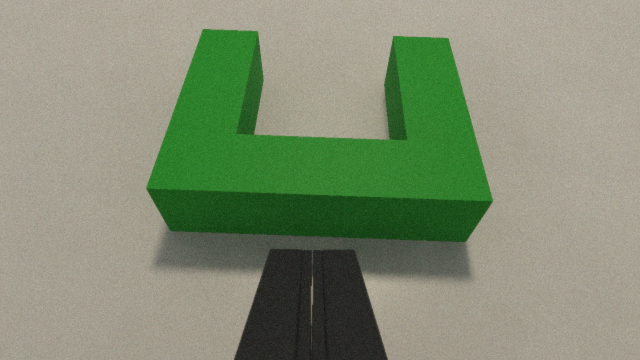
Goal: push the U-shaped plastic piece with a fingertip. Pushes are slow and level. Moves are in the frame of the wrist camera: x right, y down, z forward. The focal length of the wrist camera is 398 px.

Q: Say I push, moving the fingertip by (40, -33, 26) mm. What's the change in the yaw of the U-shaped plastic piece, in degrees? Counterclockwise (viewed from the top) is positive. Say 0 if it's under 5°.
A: 21
